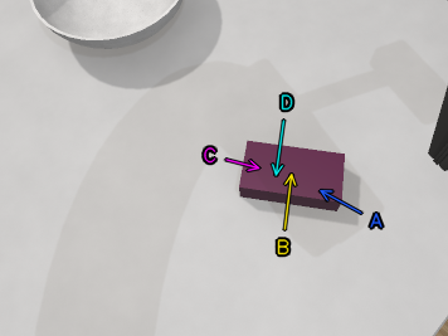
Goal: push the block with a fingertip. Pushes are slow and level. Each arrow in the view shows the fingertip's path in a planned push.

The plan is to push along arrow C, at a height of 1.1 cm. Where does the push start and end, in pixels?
From [226, 159] to [258, 168]

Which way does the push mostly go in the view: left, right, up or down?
right

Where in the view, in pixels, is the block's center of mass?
[291, 175]

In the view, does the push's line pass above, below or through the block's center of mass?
Through it

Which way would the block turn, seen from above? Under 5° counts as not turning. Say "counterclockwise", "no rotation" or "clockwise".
no rotation
